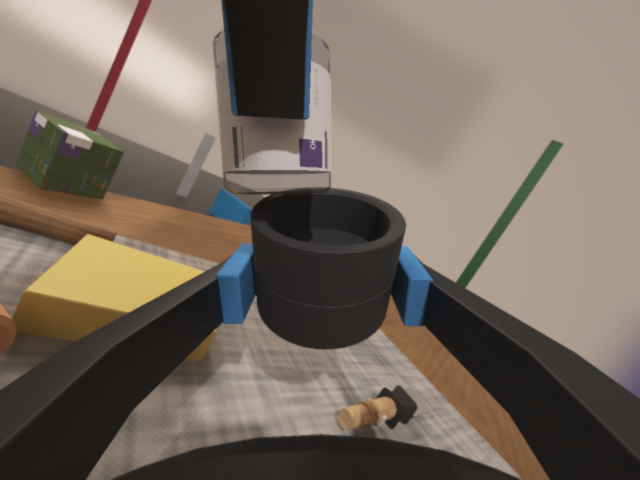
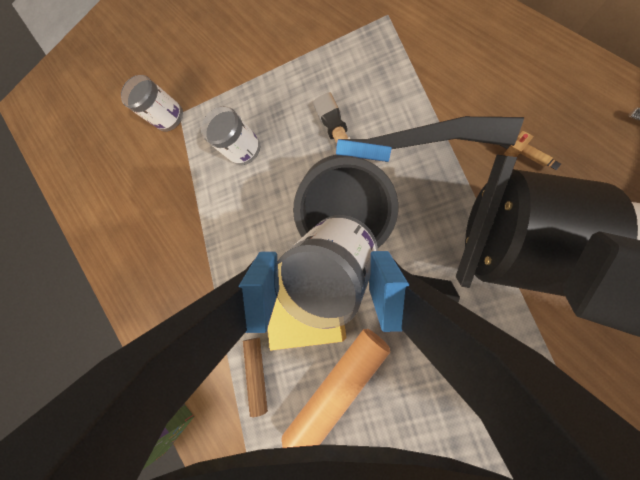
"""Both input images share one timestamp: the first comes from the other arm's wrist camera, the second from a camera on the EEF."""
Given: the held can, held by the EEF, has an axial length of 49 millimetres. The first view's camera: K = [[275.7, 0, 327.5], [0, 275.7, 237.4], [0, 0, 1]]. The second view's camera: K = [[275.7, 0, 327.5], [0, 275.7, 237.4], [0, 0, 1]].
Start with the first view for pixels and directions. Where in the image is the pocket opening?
(329, 211)
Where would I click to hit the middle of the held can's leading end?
(279, 192)
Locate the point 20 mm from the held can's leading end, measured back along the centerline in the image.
(277, 136)
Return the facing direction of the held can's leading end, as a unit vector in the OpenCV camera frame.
[0.01, 0.98, 0.19]
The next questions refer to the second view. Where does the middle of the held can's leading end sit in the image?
(343, 247)
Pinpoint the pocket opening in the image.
(345, 211)
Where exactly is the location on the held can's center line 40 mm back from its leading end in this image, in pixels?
(320, 281)
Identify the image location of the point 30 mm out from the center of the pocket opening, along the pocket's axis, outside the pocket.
(350, 226)
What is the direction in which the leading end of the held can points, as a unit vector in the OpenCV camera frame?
[0.30, -0.33, 0.89]
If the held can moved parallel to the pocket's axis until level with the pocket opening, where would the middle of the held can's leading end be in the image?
(342, 243)
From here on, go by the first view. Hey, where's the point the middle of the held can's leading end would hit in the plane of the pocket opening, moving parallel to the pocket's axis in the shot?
(279, 209)
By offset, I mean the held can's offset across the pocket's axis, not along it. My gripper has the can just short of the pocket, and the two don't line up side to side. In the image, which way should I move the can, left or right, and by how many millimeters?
Right, 19 mm
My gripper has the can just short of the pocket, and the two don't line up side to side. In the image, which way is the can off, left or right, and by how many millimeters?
Left, 19 mm
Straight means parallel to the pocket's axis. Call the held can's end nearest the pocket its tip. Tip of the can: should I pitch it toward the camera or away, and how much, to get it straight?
Away, 18°
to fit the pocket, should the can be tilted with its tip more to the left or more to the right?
left
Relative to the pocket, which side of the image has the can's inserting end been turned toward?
Right
